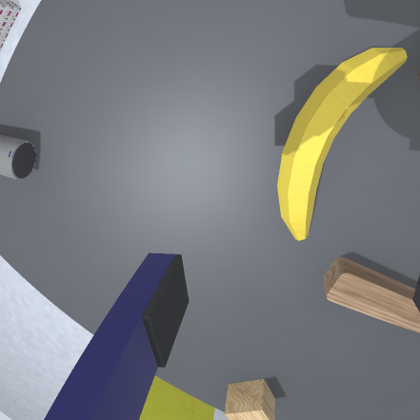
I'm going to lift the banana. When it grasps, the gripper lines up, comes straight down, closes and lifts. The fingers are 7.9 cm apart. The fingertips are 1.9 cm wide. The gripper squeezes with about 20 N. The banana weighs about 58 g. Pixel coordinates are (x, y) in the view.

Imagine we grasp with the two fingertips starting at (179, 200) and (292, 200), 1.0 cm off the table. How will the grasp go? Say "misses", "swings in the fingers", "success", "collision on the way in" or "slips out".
collision on the way in
